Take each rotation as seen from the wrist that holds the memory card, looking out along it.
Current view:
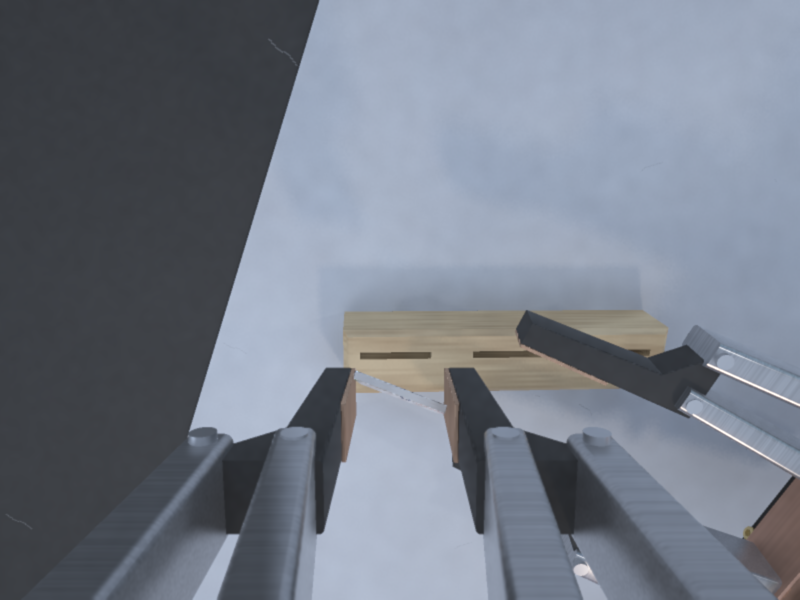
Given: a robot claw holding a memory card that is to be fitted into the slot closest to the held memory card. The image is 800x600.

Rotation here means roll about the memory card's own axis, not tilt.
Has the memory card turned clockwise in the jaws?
yes
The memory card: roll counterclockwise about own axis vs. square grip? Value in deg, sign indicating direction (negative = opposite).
-20.8
